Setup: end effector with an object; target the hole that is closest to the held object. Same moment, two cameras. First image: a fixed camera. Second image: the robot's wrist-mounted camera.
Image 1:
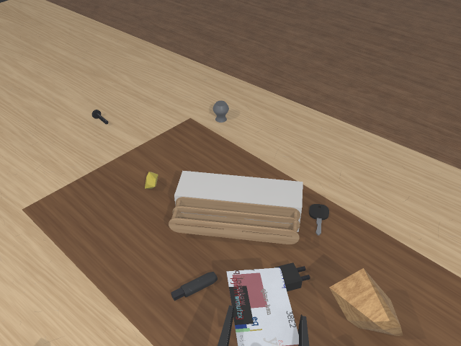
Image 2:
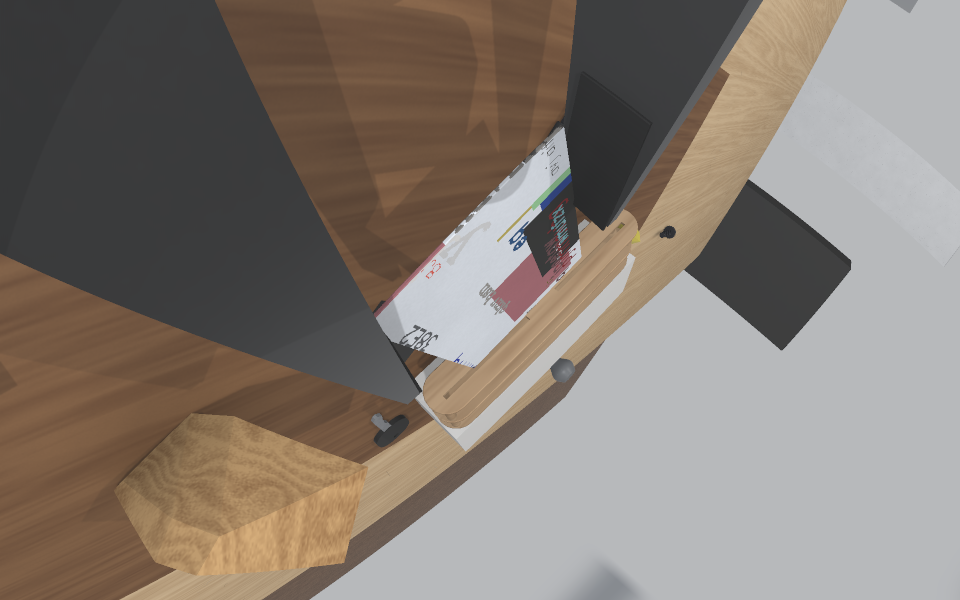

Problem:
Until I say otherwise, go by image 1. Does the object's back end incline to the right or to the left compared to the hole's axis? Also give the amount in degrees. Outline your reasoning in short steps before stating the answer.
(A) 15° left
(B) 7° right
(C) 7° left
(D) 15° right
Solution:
Tip at x=253, y=269
50 mm back along its center line: x=262, y=311
If it were straight, that would be at x=247, y=313
The difference has a component of 14.4 px to the right
At about 1.1 px/mm, that's 14.4 / 1.1 = 13.1 mm
Its back end leans asin(13.1 / 50) = 15° that way, so its tip points to the left
=> D
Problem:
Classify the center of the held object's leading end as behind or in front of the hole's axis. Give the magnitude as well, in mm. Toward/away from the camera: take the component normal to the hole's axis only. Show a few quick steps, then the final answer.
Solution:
Image 1: tip at x=253, y=269, hole at x=267, y=234
Image 2: tip at x=527, y=311, hole at x=487, y=356
Let g be the gap along the axis, d the offset away from image 1's camera, and s the offset to the right in image 1
s ≈ -9.5 mm
In image 1 it looks 36.0 mm out along the axis: 0.74 g + 0.67 d + 0.01 s = 36.0
In image 2 it looks 16.8 mm across the axis (right is positive): -0.52 d - 0.85 s = 16.8
Solving: g = 64.0 mm, d = -16.8 mm
=> in front, 16.8 mm
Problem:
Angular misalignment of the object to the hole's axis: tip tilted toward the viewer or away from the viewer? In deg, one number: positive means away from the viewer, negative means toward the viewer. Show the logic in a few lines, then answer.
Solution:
Tip at x=253, y=269
50 mm back along its center line: x=262, y=311
If it were straight, that would be at x=247, y=313
The difference has a component of 2.0 px toward the viewer
At about 0.62 px/mm, that's 2.0 / 0.62 = 3.2 mm
Its back end leans asin(3.2 / 50) = 4° that way, so its tip points away from the viewer
=> +4
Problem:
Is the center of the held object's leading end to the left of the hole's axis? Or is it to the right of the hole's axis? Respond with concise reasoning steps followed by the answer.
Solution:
Tip at x=253, y=269, hole at x=267, y=234
Gap along the axis ≈ 63.6 mm
Pushed straight in, it lands at x=259, y=222
Its miss has a component of 8.7 px to the left
Scale that way ≈ 0.91 px/mm
Offset = 8.7 / 0.91 = 9.6 mm
=> left
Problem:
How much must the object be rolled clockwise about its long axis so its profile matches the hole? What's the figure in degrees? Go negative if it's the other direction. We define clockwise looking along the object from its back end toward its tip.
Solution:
-2
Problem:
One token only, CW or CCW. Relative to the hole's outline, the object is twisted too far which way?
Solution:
CW
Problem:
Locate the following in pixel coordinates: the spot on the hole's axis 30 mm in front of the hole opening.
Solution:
x=264, y=255
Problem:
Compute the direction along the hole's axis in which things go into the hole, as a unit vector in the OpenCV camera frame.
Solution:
[0.14, -0.65, 0.75]
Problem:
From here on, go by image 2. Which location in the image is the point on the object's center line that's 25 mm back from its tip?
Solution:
x=516, y=296
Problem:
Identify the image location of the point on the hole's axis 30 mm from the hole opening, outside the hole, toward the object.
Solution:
x=482, y=333
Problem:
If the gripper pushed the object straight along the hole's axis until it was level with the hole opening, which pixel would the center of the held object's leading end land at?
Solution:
x=526, y=367
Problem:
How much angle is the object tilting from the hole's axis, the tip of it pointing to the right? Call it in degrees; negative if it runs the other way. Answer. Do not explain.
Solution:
+10
